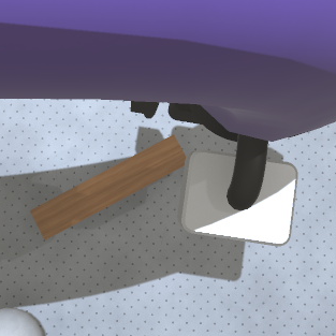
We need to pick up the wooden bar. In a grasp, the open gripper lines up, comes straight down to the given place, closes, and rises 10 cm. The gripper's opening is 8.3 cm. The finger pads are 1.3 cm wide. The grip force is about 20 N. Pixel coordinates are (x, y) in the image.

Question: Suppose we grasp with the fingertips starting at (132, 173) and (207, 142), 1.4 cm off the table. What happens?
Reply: A finger hits the wooden bar on the way in.
